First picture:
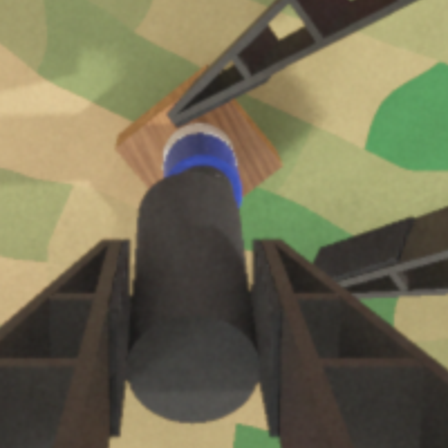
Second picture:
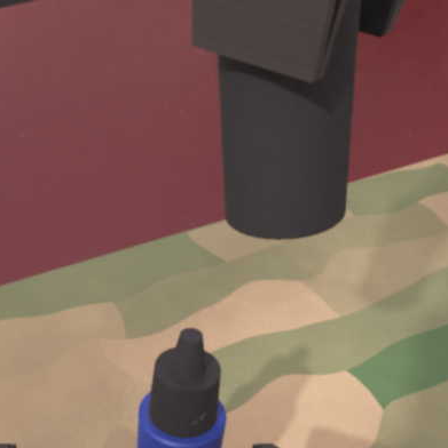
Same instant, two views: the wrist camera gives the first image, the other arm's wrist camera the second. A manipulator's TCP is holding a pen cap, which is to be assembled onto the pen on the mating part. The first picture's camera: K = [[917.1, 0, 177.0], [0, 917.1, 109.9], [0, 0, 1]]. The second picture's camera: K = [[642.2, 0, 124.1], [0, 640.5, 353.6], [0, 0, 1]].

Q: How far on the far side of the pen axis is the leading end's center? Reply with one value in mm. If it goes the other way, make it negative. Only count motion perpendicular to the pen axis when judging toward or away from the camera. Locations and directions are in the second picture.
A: -1
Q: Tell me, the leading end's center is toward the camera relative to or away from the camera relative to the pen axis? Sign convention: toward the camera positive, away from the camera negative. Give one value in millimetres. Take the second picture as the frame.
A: 1
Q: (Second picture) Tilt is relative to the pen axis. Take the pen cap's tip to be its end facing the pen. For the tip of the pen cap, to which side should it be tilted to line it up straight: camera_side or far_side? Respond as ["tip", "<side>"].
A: ["tip", "far_side"]
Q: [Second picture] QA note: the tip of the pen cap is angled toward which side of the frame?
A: Right
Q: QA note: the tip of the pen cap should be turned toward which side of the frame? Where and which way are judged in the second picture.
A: Left
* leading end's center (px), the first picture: [188, 216]
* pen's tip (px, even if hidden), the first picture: [205, 225]
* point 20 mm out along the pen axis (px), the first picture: [208, 259]
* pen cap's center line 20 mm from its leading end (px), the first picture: [190, 277]
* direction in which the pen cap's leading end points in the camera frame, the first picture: [0.00, -0.39, 0.92]
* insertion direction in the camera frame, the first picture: [0.00, -0.22, 0.98]
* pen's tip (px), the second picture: [191, 335]
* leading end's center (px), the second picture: [284, 214]
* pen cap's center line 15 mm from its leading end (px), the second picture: [285, 121]
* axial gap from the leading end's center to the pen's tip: 30 mm
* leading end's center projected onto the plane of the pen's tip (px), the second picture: [256, 349]
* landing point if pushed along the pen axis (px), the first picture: [186, 172]
